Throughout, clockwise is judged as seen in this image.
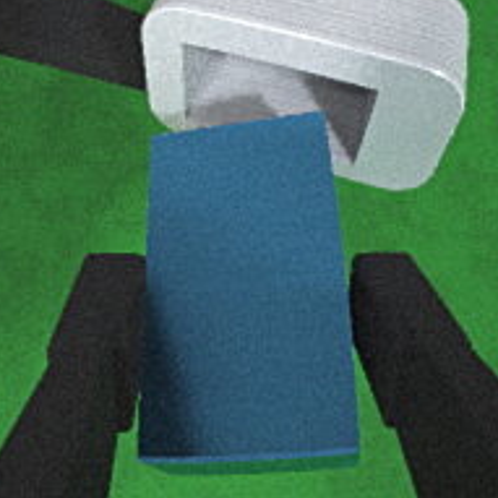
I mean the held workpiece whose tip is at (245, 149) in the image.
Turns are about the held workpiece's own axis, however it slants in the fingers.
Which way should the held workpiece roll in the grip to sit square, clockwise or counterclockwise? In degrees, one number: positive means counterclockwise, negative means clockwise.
-13.7
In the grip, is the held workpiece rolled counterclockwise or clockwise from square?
Counterclockwise
